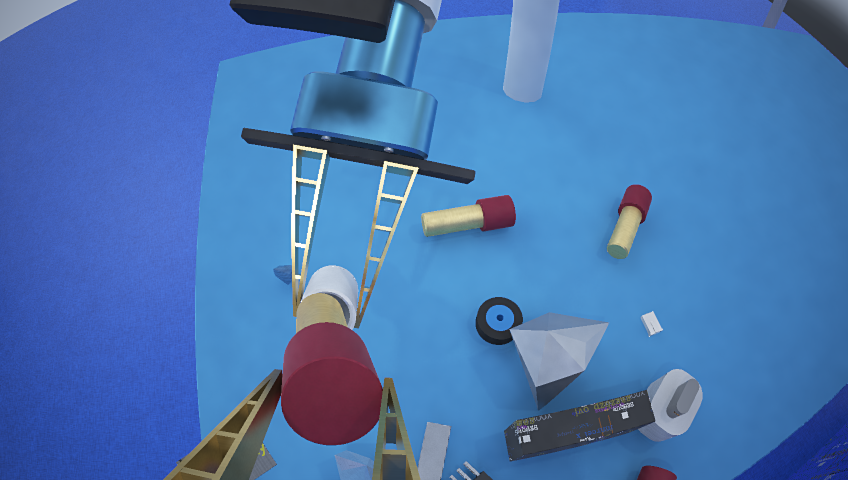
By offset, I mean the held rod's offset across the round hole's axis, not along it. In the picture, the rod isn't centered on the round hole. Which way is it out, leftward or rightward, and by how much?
Leftward, 4 mm
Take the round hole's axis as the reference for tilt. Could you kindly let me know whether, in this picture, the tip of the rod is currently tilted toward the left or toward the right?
The tip is tilted toward the left.
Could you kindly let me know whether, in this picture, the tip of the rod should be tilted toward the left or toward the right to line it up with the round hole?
The tip should be tilted toward the right.
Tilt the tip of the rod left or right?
Right
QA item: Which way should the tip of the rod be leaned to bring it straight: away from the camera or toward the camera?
The tip should be leaned 7° toward the camera.
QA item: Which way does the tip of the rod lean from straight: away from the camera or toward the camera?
The tip leans 7° away from the camera.
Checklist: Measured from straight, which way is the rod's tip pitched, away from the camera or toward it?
The tip is pitched 7° away from the camera.
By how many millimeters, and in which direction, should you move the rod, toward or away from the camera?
1 mm away from the camera
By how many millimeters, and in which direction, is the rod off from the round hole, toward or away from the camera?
1 mm toward the camera
